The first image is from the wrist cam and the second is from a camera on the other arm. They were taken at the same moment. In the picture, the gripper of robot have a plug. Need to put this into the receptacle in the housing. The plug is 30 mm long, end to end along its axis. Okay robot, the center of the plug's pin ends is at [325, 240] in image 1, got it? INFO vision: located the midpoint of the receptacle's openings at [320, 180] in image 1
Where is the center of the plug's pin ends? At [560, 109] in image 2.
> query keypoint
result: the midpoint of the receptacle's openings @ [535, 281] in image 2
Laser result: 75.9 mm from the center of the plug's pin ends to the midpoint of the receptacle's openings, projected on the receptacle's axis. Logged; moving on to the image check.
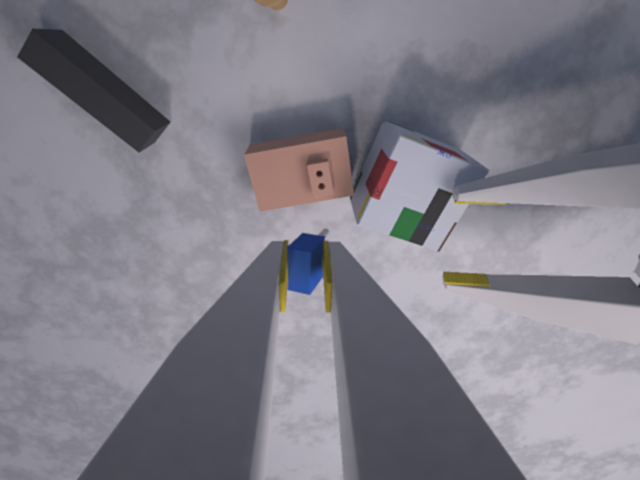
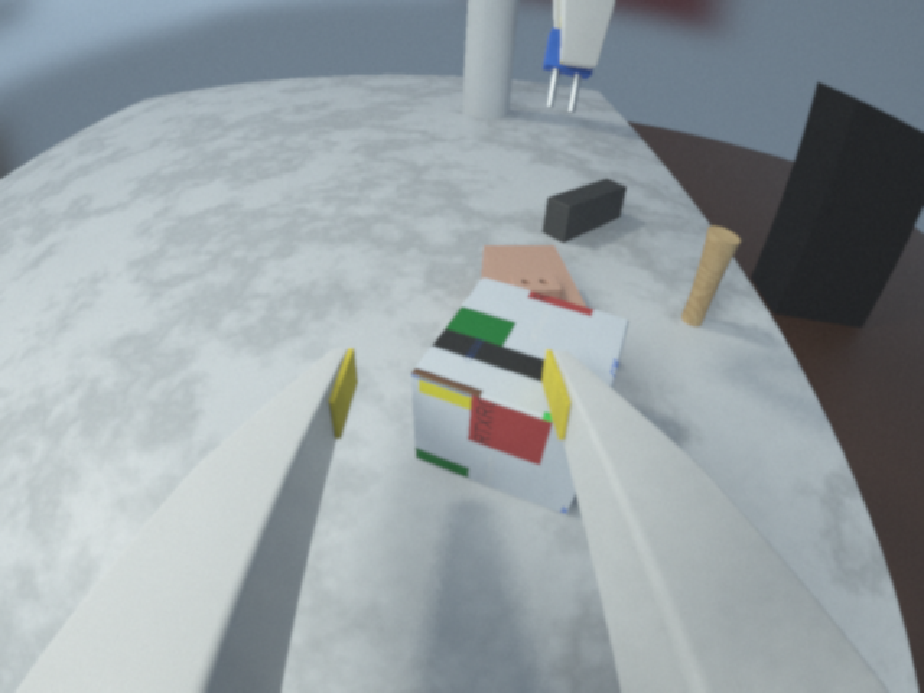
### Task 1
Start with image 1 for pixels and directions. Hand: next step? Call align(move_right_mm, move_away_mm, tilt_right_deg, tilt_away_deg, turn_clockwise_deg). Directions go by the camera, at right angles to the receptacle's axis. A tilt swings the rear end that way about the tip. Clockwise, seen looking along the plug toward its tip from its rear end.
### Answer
align(0.3, 0.1, 20, 9, -11)
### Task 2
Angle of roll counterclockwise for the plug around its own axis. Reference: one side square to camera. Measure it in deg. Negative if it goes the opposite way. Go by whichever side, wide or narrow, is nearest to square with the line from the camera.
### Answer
35
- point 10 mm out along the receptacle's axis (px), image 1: [320, 185]
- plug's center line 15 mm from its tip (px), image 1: [313, 254]
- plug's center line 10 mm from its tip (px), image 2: [564, 84]
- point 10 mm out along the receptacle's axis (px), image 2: [538, 261]
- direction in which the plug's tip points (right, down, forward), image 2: [-0.17, 0.92, 0.35]
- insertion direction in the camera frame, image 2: [-0.05, 0.74, 0.67]
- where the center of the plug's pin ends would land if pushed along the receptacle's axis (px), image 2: [535, 280]
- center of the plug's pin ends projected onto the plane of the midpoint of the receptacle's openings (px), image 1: [319, 179]
